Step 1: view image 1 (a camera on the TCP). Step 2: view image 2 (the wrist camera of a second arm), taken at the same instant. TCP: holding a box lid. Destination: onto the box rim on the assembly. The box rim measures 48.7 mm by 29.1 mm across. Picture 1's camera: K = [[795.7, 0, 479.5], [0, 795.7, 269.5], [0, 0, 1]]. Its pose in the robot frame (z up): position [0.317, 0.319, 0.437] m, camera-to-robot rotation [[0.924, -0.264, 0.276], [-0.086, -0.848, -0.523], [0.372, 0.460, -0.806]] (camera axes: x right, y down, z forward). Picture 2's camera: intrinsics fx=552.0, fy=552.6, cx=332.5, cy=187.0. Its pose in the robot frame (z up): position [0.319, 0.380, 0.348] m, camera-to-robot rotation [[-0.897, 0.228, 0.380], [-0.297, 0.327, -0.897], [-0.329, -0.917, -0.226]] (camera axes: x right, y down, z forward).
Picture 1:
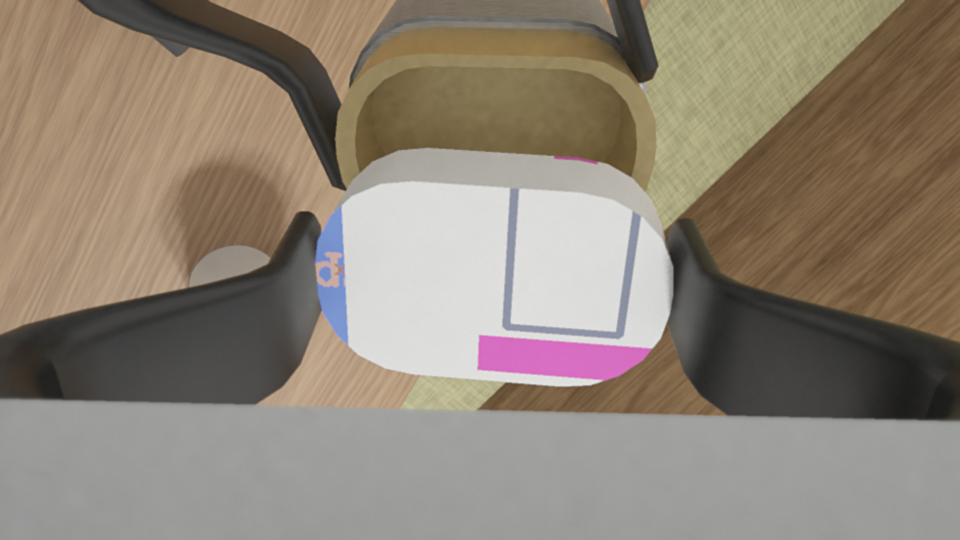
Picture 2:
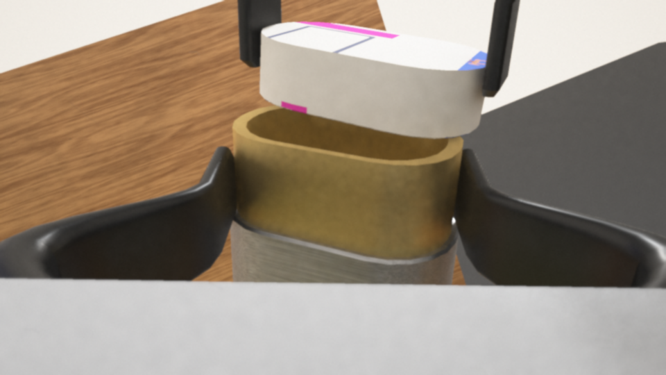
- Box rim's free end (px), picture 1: [495, 151]
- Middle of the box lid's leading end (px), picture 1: [497, 247]
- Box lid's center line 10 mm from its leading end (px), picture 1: [493, 276]
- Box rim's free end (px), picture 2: [345, 130]
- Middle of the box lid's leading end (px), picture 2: [367, 103]
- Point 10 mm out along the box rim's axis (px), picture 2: [347, 83]
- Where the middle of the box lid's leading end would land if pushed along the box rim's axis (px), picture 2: [366, 111]
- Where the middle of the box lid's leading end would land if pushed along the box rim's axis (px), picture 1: [497, 242]
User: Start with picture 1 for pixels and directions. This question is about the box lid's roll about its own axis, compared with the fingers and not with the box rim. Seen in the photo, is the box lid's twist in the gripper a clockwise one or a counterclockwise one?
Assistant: It's a clockwise twist.
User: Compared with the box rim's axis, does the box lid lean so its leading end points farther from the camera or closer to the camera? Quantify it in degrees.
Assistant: 0°
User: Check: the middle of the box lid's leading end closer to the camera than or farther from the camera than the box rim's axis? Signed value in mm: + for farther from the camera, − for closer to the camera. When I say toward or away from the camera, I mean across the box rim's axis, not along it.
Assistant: +15.4
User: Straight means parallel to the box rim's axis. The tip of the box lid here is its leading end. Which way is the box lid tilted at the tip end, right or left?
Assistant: Right
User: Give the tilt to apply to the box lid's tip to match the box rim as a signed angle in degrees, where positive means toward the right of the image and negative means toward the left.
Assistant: -4°
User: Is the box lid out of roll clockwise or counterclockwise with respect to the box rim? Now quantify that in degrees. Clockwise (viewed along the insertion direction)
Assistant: 1° clockwise
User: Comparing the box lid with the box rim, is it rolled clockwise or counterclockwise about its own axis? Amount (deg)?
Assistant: 1° clockwise
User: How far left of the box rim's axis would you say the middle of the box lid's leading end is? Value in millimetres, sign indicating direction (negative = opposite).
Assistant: -0.6
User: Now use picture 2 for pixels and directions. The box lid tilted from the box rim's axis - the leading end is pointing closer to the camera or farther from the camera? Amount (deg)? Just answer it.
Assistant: 1° farther
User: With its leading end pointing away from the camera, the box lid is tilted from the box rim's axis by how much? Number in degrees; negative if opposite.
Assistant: +1
